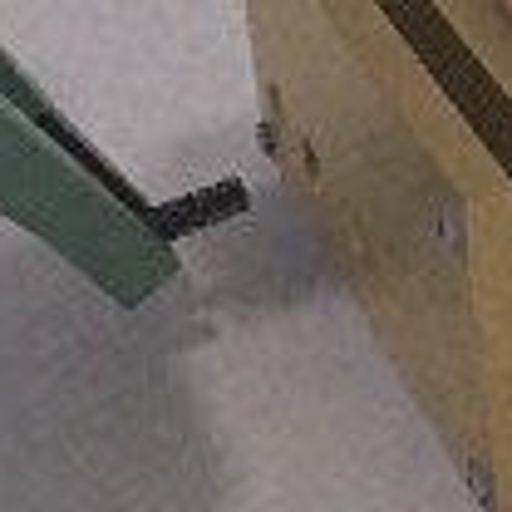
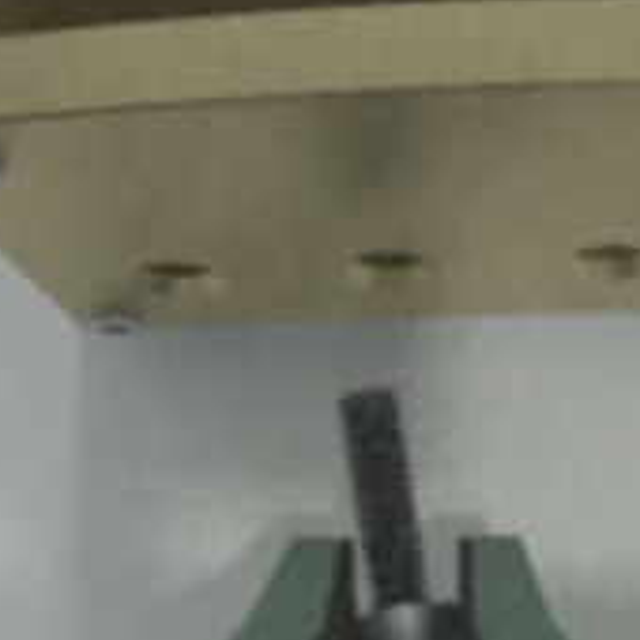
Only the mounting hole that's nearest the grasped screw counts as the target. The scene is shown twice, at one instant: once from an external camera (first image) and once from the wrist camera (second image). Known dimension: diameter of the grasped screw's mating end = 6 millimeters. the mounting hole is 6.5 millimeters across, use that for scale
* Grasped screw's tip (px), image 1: (242, 193)
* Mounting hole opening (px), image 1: (311, 163)
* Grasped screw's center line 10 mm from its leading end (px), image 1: (180, 217)
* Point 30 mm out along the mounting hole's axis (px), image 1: (110, 211)
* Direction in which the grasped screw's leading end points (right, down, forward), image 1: [0.88, -0.36, 0.30]
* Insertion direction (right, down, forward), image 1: [0.95, -0.23, 0.21]
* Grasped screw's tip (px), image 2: (367, 393)
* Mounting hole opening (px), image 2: (389, 270)
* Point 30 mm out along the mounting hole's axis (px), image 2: (389, 611)
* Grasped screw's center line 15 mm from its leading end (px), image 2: (394, 560)
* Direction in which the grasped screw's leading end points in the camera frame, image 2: [-0.16, -0.97, 0.17]
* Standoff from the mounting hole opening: 10.3 mm
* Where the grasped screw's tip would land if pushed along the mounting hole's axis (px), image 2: (367, 283)
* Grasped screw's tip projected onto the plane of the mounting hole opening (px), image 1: (310, 176)
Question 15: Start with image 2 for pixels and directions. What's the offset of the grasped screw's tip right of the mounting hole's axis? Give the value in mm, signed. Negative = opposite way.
-1.9
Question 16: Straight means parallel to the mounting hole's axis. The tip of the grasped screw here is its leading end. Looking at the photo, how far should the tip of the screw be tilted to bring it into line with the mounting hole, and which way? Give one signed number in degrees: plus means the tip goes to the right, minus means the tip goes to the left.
9°
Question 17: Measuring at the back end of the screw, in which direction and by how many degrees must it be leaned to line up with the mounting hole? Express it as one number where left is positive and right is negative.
+9°
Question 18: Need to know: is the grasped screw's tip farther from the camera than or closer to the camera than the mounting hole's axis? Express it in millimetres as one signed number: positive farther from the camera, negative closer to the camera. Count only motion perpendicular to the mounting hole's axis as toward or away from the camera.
3.5
